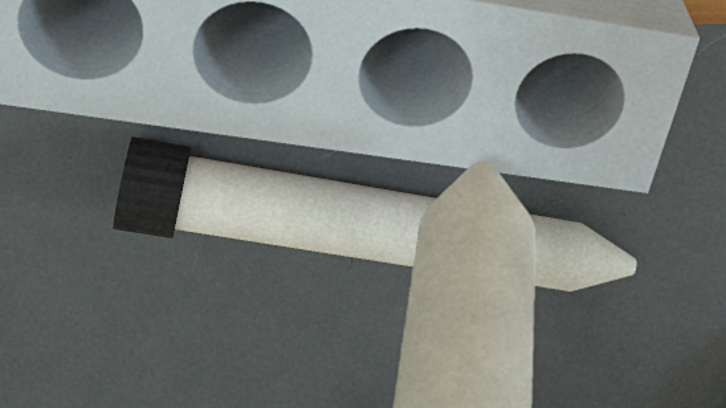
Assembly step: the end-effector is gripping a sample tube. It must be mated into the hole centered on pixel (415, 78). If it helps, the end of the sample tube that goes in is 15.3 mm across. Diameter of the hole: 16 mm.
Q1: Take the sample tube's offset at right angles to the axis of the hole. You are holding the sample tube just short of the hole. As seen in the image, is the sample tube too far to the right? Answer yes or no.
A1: Yes

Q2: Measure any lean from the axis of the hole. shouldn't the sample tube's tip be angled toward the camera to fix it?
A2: no

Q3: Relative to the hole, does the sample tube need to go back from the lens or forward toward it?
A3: Forward toward the lens, 10 mm.

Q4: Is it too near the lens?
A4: No

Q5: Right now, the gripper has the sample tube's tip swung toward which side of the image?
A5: Right

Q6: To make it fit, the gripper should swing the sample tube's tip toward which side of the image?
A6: Left
